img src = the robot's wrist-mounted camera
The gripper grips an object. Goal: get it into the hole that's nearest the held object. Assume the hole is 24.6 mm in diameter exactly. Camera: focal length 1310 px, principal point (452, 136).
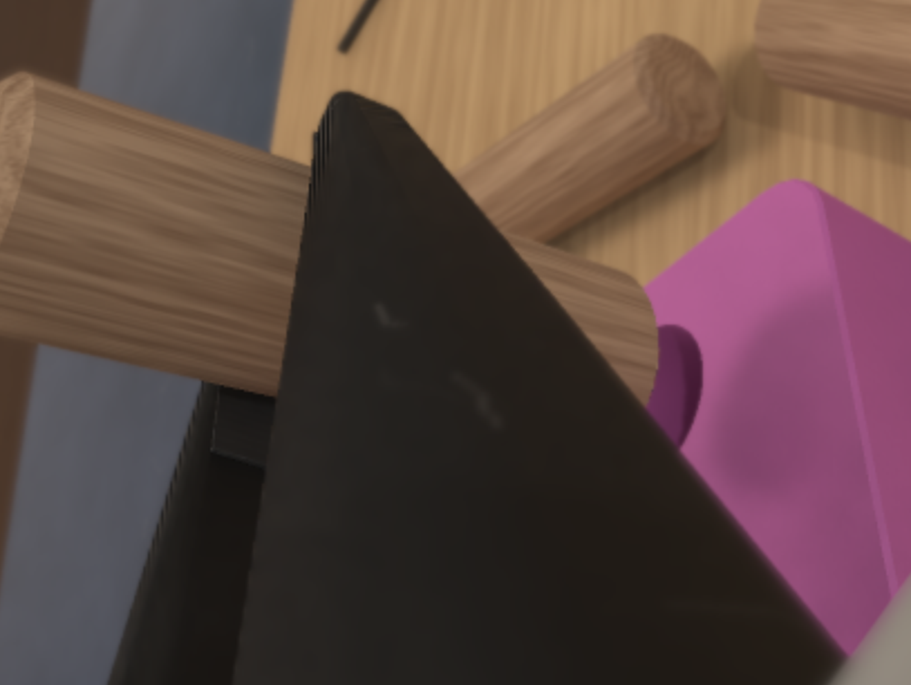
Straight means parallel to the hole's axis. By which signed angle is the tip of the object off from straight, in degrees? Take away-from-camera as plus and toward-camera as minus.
+10°
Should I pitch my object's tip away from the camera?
No.
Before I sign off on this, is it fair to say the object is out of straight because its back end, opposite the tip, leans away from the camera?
No
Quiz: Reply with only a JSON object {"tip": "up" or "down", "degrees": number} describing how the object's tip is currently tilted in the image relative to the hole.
{"tip": "up", "degrees": 8}
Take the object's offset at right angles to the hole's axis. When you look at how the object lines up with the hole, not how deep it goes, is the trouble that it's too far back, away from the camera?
No
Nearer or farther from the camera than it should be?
nearer
